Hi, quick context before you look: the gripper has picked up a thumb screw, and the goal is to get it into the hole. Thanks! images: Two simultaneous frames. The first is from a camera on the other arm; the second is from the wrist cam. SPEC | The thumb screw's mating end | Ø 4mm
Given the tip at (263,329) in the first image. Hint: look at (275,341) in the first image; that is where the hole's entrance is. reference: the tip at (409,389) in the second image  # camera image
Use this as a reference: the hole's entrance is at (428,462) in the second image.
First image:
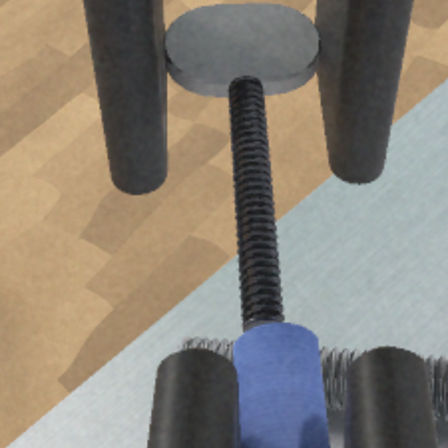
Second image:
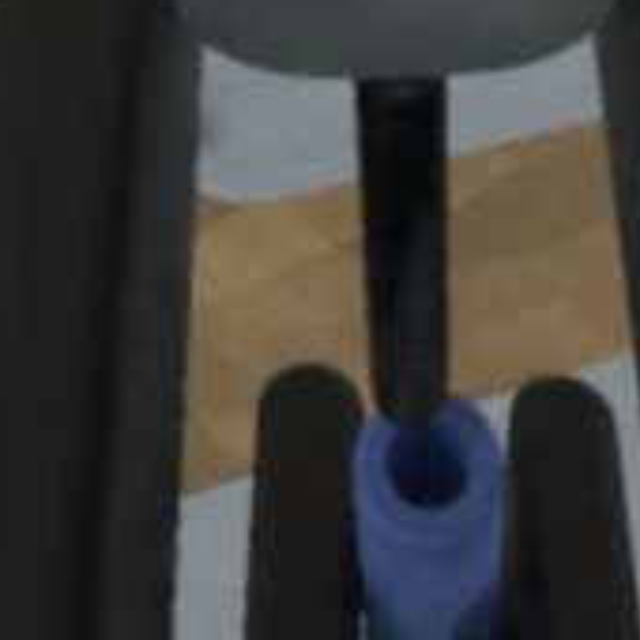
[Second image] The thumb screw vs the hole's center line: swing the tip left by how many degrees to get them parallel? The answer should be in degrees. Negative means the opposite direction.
0

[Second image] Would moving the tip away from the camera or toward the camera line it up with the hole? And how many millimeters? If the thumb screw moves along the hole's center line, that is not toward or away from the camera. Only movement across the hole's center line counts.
toward, 2.3 mm

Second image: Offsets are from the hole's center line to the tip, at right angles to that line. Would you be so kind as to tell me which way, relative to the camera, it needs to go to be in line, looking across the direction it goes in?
Toward the camera

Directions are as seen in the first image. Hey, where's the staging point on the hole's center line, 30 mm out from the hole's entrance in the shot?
(254,83)

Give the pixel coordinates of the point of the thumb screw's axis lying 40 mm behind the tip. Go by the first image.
(240,17)

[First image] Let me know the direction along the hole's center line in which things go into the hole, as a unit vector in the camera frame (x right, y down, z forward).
[0.09, 0.76, -0.65]

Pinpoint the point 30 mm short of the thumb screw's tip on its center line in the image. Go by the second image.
(398,38)

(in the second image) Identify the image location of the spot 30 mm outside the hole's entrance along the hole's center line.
(422,125)

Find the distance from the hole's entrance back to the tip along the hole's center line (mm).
2.4 mm

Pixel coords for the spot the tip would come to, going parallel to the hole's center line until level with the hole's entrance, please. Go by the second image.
(410,411)

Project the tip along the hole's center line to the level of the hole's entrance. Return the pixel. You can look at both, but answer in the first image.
(265,354)
